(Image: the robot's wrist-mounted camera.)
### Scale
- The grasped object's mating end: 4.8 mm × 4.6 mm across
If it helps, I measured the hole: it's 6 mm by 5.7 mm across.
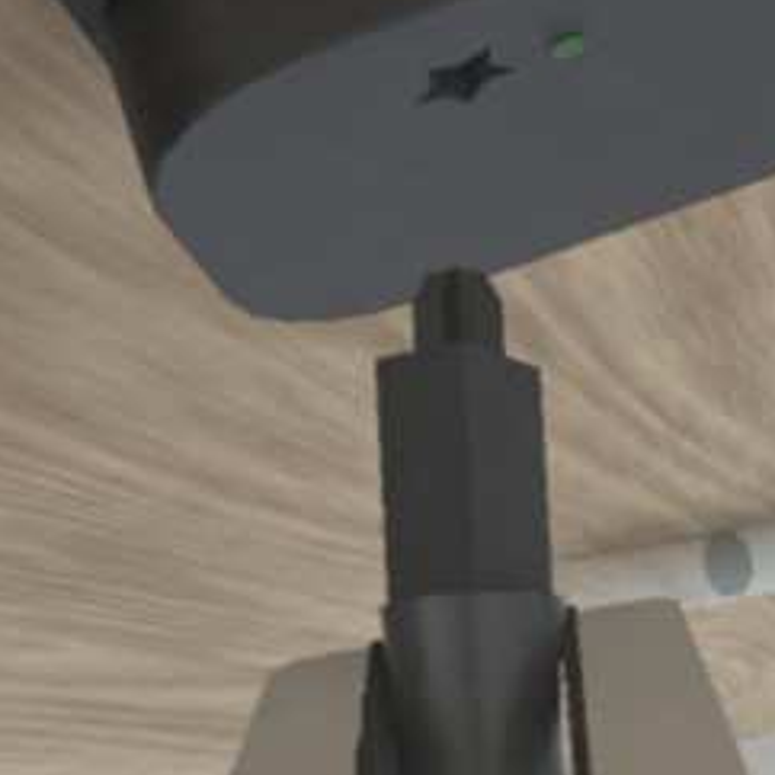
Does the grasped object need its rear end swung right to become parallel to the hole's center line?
Yes

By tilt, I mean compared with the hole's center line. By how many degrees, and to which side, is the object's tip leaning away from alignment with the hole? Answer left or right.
15 degrees, right

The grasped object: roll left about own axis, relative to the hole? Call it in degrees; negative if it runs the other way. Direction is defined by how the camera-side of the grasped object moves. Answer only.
25

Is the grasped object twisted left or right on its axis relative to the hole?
Left

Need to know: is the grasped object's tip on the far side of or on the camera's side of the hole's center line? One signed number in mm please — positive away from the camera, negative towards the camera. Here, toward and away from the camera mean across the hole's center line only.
0

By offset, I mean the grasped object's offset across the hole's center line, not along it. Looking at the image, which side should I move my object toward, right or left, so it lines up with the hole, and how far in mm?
Right, 4 mm

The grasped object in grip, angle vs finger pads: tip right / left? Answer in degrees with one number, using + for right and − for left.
6

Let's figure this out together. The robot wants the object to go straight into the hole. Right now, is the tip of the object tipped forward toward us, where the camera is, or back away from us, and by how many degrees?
Forward toward us, 3 degrees.

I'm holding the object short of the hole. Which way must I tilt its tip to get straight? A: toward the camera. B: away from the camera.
B

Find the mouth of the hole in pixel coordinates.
(462, 79)

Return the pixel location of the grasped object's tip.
(454, 275)

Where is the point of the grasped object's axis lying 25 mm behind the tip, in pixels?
(479, 745)

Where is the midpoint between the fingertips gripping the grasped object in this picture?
(480, 658)

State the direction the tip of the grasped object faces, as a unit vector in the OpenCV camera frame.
[-0.05, -1.00, 0.04]

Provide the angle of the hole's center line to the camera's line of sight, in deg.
65 degrees

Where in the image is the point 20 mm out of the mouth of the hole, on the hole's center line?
(577, 427)

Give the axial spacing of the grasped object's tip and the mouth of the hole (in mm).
10 mm

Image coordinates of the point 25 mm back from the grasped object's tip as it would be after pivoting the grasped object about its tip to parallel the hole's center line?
(599, 720)

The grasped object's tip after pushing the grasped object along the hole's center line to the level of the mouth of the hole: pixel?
(398, 102)

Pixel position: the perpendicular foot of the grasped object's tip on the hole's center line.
(519, 252)

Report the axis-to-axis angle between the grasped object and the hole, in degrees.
15 degrees
